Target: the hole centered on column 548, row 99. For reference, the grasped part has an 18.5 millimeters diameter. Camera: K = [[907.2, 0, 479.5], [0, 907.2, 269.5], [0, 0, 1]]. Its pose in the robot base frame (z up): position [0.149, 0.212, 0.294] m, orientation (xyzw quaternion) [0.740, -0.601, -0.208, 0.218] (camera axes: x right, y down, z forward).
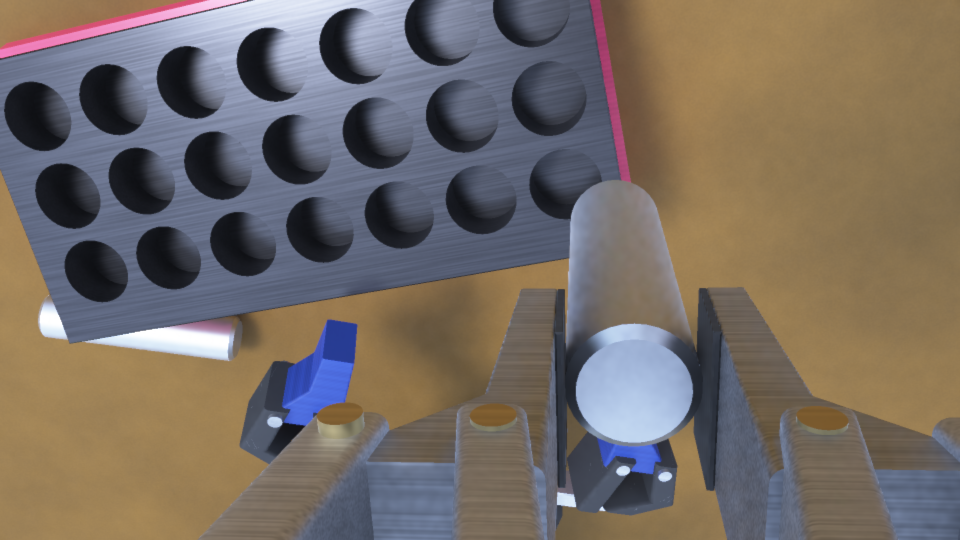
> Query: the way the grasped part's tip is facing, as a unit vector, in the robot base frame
[-0.24, -0.11, -0.97]
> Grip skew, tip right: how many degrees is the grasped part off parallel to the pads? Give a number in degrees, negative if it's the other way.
0
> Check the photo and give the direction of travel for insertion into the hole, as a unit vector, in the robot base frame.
[-0.24, -0.11, -0.97]
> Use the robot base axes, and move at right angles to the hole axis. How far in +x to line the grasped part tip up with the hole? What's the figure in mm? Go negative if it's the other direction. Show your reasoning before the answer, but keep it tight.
Move right ≈ -17.0 mm, along [0.22, -0.97, 0.06]
Move down in the image ≈ -11.5 mm, along [-0.95, -0.20, 0.25]
x: -17.0 × 0.22 + -11.5 × -0.95 = 7.2 mm
Final answer: 7.2
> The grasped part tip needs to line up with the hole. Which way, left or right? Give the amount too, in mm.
Left, 17.0 mm
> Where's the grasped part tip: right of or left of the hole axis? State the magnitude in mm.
Right, 17.0 mm
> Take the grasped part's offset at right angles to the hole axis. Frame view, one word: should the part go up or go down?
up
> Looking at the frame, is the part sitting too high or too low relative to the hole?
Too low
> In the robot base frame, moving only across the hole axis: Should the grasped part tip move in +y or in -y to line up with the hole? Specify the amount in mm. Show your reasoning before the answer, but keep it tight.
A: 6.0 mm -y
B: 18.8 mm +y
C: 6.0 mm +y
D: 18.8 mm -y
Move right ≈ -17.0 mm, along [0.22, -0.97, 0.06]
Move down in the image ≈ -11.5 mm, along [-0.95, -0.20, 0.25]
y: -17.0 × -0.97 + -11.5 × -0.2 = 18.8 mm
Final answer: B
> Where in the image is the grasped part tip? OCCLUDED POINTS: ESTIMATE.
(614, 220)
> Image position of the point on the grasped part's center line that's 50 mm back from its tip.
(624, 311)
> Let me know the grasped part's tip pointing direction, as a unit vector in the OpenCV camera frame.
[0.10, -0.34, 0.93]
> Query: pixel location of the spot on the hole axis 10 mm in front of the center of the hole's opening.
(547, 105)
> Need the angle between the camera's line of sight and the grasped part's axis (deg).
17°
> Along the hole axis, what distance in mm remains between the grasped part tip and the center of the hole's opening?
Hard to tell when looking along the axis: roughly 65 to 93 mm. A side view would settle it.
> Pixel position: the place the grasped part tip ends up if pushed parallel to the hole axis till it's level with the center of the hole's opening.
(605, 138)
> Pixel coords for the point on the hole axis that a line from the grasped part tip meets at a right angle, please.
(535, 165)
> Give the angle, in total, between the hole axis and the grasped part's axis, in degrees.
0°
